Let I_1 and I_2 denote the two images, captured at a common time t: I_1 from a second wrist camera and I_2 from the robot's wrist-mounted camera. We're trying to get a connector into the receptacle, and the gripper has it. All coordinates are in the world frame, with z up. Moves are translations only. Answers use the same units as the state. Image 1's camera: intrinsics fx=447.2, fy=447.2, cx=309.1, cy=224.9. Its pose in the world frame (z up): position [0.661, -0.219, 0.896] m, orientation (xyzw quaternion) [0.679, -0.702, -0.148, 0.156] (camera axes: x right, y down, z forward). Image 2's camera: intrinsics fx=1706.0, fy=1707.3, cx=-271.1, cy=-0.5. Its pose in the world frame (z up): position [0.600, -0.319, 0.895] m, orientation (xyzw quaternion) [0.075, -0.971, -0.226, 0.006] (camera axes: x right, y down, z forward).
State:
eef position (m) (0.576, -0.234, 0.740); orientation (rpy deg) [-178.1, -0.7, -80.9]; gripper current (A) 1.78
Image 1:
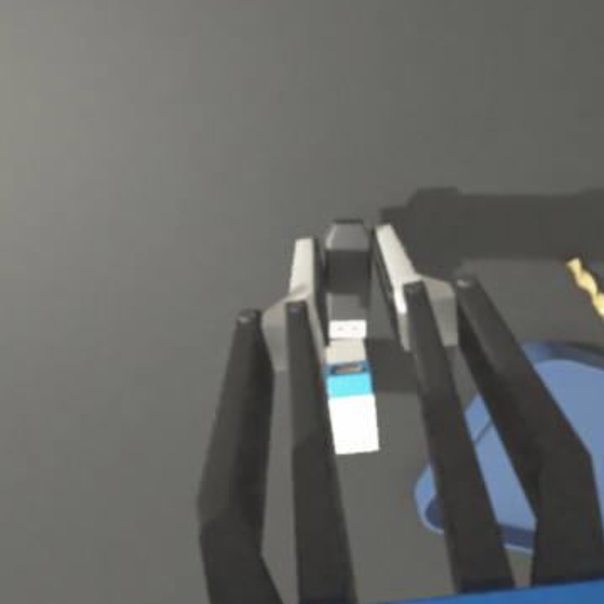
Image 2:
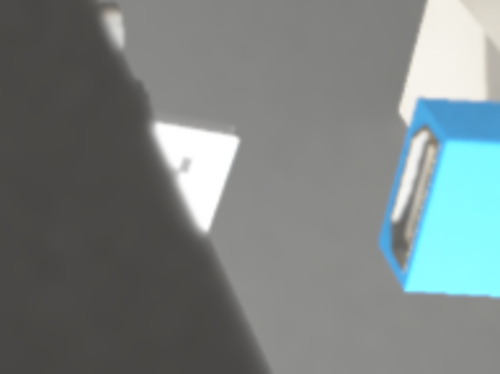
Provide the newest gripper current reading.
1.78 A
